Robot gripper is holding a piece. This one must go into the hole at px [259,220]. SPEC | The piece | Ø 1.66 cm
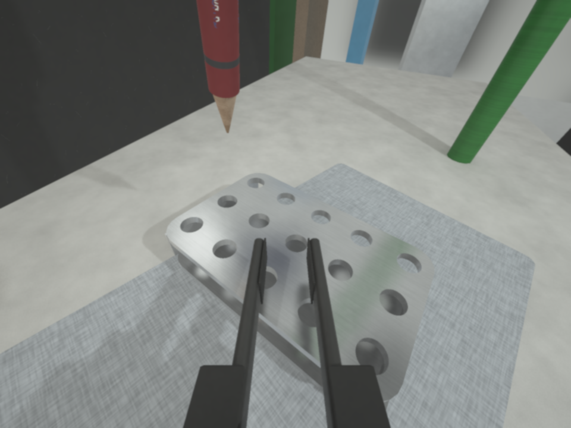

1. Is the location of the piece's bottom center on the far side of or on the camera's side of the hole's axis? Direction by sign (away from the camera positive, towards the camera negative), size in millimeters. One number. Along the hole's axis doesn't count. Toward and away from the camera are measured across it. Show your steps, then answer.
Bottom at (227, 132), hole at (259, 220)
Gap along the axis ≈ 89.3 mm
Pushed straight in, it lands at (238, 225)
Its miss has a component of 3.2 px towards the camera
Scale that way ≈ 0.75 px/mm
Offset = 3.2 / 0.75 = 4.3 mm
=> -4.3
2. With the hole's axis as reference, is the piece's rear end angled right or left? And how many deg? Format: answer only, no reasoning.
Right, 3°
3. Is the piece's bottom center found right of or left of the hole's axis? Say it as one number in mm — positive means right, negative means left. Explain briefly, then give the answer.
Bottom at (227, 132), hole at (259, 220)
Gap along the axis ≈ 89.3 mm
Pushed straight in, it lands at (238, 225)
Its miss has a component of 21.0 px left
Scale that way ≈ 1.07 px/mm
Offset = 21.0 / 1.07 = 19.6 mm
=> -19.6
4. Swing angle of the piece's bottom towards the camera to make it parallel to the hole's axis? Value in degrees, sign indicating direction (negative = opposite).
18
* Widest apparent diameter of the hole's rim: 21 px
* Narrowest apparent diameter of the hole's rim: 15 px
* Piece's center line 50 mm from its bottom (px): (221, 49)
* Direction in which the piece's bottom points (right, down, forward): [-0.16, 0.48, 0.86]
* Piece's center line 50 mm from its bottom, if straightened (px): (216, 37)
